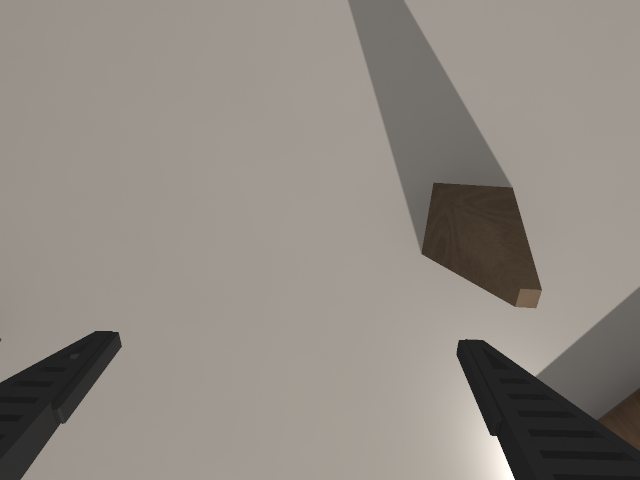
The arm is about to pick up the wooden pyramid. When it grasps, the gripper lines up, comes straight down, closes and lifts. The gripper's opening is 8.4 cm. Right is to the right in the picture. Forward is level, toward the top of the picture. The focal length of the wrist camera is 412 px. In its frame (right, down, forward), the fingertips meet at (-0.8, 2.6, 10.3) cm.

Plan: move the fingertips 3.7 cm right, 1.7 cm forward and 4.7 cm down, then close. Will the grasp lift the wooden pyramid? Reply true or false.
false

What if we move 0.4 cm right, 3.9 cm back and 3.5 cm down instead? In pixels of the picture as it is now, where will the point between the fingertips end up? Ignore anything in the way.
(310, 369)

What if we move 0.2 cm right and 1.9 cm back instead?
(295, 401)

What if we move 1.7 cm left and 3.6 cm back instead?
(230, 444)

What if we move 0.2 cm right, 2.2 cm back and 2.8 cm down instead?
(303, 343)

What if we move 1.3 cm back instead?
(289, 381)

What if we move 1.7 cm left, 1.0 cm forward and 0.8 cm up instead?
(206, 326)

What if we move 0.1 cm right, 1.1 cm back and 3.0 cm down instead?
(302, 310)

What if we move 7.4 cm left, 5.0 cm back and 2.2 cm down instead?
(88, 415)
